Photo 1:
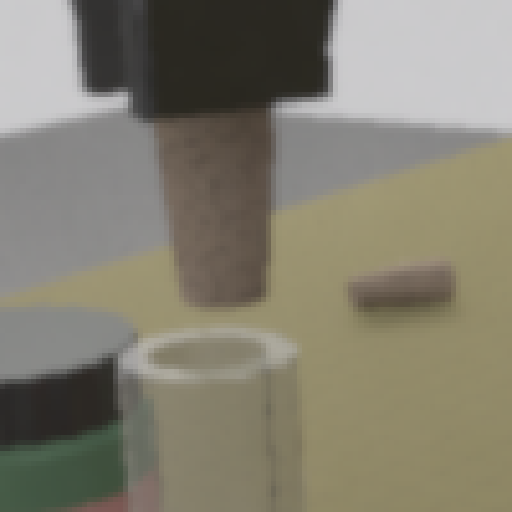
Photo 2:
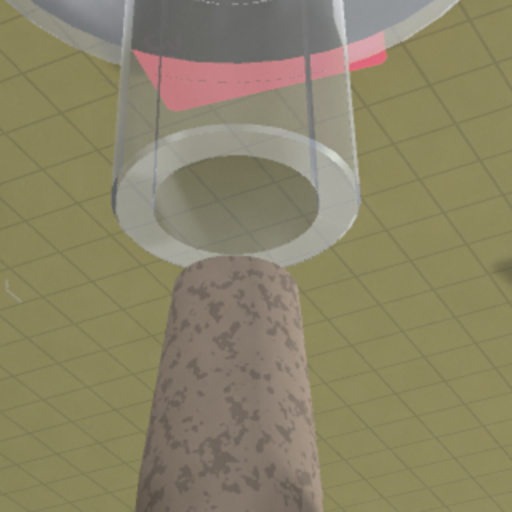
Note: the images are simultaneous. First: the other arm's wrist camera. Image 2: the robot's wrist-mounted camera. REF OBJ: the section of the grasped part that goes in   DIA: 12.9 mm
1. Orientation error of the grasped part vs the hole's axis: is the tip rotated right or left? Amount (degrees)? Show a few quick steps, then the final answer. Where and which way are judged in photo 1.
Tip at (224, 296)
10 mm back along its center line: (219, 208)
If it were straight, that would be at (218, 207)
The difference has a component of 0.9 px right
At about 9.12 px/mm, that's 0.9 / 9.12 = 0.1 mm
Its rear end leans asin(0.1 / 10) = 1° that way, so its tip points left
So: Left, 1 degree
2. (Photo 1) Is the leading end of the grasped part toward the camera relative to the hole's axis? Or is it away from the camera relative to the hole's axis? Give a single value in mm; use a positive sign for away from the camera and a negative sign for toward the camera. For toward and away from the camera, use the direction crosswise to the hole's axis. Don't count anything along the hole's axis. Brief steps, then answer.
Photo 1: tip at (224, 296), hole at (206, 352)
Photo 2: tip at (235, 290), hole at (235, 206)
Let g be the gap along the axis, d the offset away from photo 1's camera, and s the offset to the right in photo 1
s ≈ 2.5 mm
In photo 1 it looks 6.0 mm out along the axis: 0.96 g + 0.28 d = 6.0
In photo 2 it looks 0.0 mm across the axis (right is positive): 0.95 d - 0.32 s = 0.0
Solving: g = 6.0 mm, d = 0.8 mm
So: 0.8
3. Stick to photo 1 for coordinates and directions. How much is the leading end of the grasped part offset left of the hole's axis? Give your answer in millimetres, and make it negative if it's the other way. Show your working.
Tip at (224, 296), hole at (206, 352)
Gap along the axis ≈ 6.0 mm
Pushed straight in, it lands at (228, 348)
Its miss has a component of 22.1 px right
Scale that way ≈ 8.87 px/mm
Offset = 22.1 / 8.87 = 2.5 mm
So: -2.5
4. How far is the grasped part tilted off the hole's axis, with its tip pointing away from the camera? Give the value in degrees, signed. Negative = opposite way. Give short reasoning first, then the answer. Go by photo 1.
If it were straight, the grasped part would be seen about 75° from end-on
It's seen about 73° from end-on
Its rear end leans 75 - 73 = 2° toward the camera, so its tip points away from the camera
So: 2
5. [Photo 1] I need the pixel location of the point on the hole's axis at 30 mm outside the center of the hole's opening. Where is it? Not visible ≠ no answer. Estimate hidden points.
(186, 81)
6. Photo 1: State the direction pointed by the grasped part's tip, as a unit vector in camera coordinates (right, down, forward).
[0.05, 0.91, 0.41]
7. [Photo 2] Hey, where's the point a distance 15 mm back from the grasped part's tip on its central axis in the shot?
(230, 476)
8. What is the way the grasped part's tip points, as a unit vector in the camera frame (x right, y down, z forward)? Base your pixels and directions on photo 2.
[0.03, -0.68, 0.73]
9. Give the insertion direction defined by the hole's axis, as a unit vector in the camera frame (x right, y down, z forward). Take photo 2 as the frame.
[0.00, -0.68, 0.73]
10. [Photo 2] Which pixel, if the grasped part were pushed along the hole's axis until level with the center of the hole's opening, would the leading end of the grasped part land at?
(235, 225)
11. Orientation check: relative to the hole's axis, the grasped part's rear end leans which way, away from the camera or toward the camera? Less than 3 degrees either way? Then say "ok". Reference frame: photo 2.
ok
